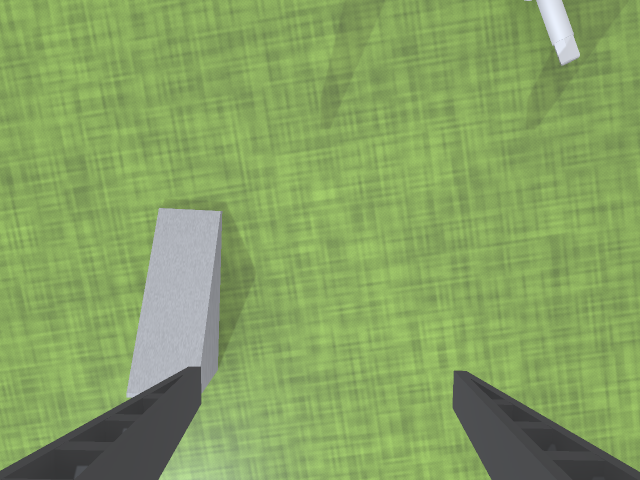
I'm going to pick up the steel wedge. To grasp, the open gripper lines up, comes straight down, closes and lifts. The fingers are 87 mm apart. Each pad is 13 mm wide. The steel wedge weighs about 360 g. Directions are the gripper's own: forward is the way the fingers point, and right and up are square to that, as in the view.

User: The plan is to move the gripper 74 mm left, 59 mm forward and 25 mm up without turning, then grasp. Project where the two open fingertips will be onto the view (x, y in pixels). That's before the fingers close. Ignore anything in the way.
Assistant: (92, 279) and (265, 281)

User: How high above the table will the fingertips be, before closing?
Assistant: 6 mm

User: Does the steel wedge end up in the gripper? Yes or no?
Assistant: Yes
